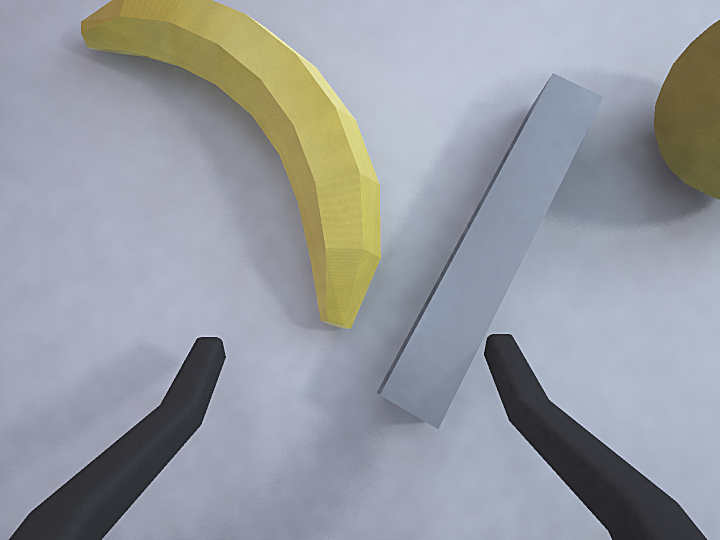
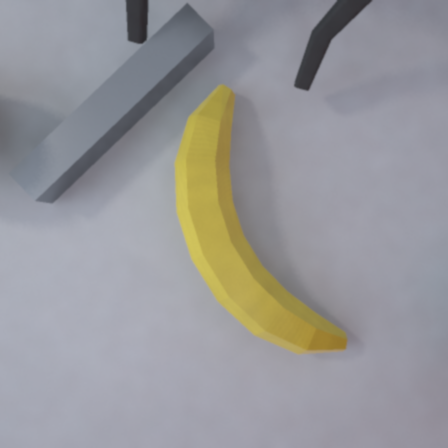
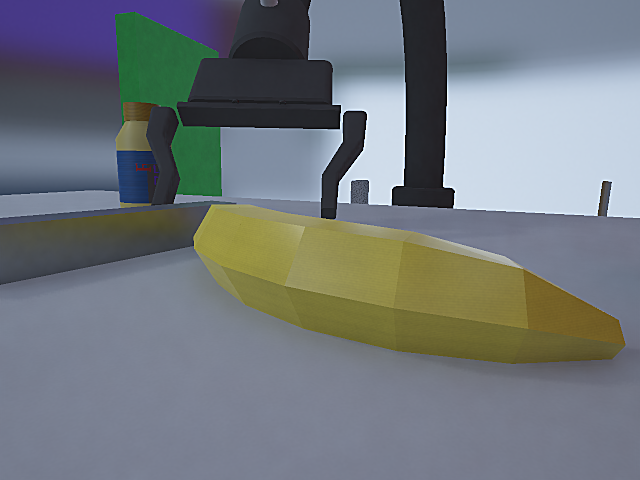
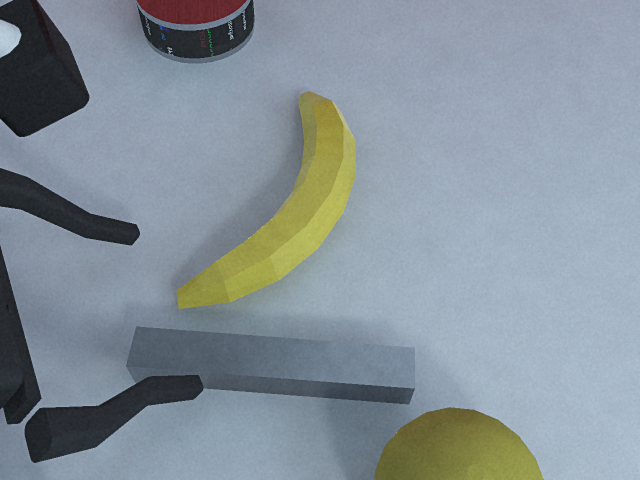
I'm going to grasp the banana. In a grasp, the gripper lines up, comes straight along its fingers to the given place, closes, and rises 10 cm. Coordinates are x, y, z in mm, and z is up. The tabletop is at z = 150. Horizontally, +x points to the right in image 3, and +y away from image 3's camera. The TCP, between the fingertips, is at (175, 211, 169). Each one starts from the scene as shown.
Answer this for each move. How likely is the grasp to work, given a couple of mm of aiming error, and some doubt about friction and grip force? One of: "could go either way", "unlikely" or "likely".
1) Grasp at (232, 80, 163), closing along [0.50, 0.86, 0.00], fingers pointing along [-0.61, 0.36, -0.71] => likely
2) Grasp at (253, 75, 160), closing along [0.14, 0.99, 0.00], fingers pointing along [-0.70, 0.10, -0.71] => likely
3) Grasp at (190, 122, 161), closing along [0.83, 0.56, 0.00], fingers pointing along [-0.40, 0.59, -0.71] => likely
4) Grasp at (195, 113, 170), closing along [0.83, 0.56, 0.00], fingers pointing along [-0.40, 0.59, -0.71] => could go either way
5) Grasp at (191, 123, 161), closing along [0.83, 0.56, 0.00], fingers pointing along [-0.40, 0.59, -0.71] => likely
